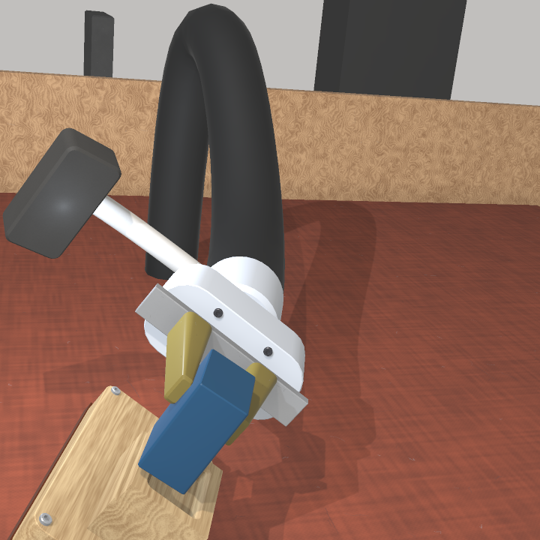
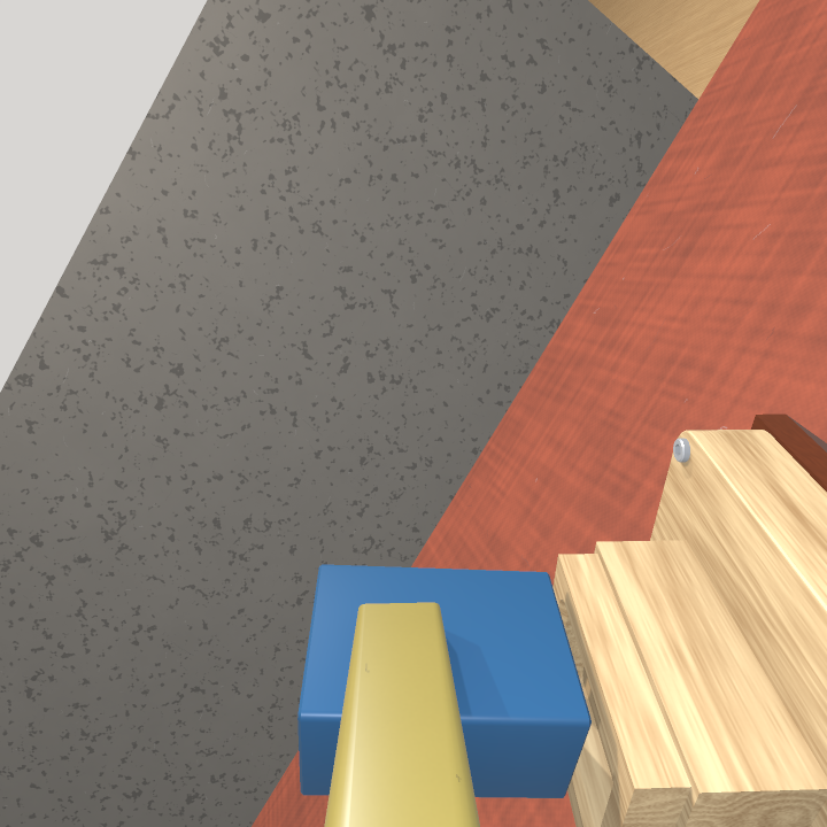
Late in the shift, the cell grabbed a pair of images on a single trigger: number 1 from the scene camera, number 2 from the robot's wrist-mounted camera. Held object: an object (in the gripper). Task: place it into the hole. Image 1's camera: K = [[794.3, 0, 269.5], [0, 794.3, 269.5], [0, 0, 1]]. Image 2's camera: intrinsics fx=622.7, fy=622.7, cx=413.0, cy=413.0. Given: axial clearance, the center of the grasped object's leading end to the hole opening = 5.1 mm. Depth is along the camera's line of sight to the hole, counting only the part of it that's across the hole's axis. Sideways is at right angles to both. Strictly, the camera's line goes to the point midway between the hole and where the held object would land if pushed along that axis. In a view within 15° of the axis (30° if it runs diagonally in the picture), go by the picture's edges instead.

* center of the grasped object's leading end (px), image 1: (168, 458)
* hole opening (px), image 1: (180, 476)
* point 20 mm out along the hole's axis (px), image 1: (205, 449)
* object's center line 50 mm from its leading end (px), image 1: (226, 383)
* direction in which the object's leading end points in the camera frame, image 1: [-0.57, 0.76, 0.30]
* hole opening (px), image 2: (575, 714)
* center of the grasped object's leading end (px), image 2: (556, 677)
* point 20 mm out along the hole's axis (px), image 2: (485, 717)
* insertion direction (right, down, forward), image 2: [1.00, -0.01, 0.03]
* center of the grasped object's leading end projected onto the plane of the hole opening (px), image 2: (579, 676)
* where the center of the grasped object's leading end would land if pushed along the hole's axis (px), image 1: (162, 465)
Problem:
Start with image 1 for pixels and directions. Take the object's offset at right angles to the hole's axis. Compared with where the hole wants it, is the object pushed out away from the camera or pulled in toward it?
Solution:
Pulled in
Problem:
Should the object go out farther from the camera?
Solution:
Yes
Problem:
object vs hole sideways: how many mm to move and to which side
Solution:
10.2 mm, right
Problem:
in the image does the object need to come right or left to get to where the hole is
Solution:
right
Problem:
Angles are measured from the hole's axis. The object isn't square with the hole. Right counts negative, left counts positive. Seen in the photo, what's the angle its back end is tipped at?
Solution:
4°
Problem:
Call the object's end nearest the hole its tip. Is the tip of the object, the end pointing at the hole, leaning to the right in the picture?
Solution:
Yes
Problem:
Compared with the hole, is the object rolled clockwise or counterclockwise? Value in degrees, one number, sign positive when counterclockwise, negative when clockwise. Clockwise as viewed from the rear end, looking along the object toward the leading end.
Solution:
0
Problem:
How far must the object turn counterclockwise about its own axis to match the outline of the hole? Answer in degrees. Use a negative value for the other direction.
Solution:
0
